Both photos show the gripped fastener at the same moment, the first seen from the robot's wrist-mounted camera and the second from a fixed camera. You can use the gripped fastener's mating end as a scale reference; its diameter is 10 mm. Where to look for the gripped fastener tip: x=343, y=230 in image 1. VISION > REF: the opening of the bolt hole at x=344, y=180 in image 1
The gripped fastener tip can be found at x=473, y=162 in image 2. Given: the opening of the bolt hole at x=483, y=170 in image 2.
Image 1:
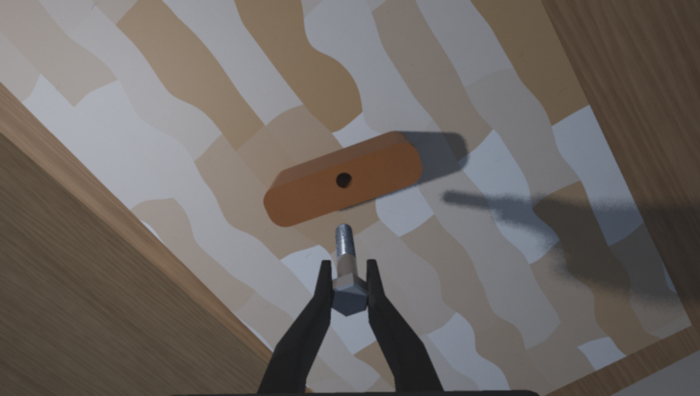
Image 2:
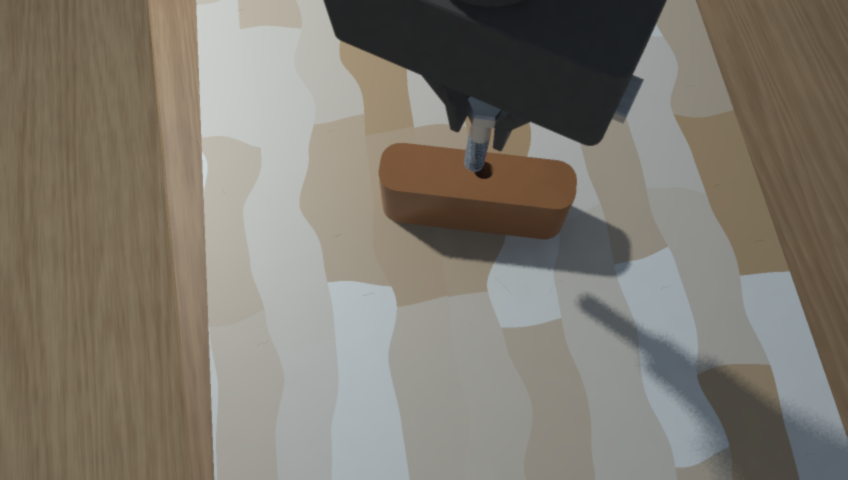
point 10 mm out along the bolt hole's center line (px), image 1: x=344, y=185
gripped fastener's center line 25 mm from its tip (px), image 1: x=345, y=254
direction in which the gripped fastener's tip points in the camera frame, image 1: [-0.06, -0.39, 0.92]
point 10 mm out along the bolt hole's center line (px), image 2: x=485, y=161
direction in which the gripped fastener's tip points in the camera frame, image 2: [-0.02, 0.31, 0.95]
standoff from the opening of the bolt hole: 39 mm
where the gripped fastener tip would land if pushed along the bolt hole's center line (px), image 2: x=469, y=196
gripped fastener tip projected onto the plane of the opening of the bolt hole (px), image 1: x=344, y=205
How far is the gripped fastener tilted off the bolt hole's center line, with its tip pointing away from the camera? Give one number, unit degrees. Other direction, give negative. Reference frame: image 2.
+3.5
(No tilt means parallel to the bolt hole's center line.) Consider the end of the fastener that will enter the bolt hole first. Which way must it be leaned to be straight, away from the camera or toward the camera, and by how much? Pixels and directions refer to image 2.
Toward the camera, 3.5°
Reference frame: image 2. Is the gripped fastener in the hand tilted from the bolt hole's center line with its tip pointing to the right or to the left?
left
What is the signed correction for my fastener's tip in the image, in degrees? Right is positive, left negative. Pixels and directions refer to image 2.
1.7°
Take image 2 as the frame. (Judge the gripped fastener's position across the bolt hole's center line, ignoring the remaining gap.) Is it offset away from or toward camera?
Toward
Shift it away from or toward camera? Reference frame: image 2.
Away
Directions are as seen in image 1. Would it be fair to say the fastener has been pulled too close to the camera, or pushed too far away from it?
pushed
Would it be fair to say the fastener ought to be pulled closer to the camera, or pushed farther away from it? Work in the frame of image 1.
pulled
